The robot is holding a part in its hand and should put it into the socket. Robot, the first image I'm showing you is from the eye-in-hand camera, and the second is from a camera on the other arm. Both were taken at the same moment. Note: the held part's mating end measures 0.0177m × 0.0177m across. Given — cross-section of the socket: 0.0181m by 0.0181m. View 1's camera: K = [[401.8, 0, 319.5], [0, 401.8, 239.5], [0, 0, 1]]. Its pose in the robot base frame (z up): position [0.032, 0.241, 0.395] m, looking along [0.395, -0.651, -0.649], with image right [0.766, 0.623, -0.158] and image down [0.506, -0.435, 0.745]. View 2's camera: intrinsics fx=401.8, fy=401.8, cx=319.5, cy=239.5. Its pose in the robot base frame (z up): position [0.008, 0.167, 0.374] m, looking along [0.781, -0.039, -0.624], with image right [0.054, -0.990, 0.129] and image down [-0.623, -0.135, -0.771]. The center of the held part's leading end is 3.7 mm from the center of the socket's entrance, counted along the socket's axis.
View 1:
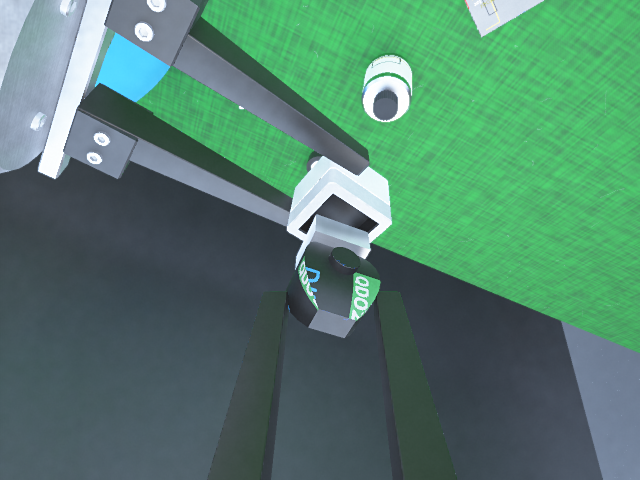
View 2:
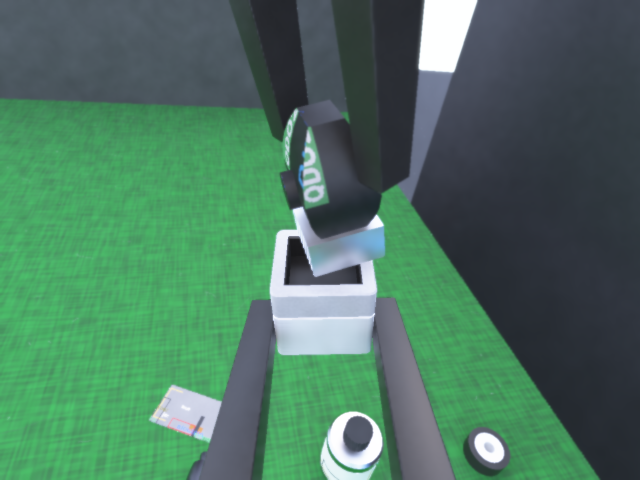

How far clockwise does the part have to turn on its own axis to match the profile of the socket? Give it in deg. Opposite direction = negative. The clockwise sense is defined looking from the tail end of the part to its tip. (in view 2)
15
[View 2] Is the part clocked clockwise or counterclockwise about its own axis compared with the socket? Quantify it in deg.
Counterclockwise, 15°
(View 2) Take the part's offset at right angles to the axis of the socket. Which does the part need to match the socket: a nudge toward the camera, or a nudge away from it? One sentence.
It needs a nudge toward the camera.
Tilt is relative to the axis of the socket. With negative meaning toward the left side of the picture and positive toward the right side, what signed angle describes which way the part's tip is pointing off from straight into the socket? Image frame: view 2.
+7°
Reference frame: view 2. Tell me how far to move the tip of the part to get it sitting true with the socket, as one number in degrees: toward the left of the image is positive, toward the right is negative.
7°
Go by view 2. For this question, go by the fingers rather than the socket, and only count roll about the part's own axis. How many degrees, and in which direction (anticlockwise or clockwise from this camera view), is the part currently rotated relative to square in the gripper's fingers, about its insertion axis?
23°, clockwise
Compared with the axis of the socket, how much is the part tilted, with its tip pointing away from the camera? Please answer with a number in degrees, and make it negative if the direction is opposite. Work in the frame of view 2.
2
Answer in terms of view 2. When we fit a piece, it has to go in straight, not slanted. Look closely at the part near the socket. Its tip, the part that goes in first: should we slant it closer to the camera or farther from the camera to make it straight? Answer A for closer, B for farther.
A
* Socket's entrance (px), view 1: [338, 226]
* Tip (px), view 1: [331, 243]
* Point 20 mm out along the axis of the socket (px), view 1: [335, 271]
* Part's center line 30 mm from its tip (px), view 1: [331, 309]
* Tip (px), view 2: [339, 245]
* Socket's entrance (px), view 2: [322, 258]
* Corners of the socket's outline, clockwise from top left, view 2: [289, 237], [355, 236], [360, 282], [285, 284]
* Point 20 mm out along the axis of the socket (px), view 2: [321, 192]
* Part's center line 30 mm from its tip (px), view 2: [323, 137]
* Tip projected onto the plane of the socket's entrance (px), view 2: [339, 256]
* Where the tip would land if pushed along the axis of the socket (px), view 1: [332, 235]
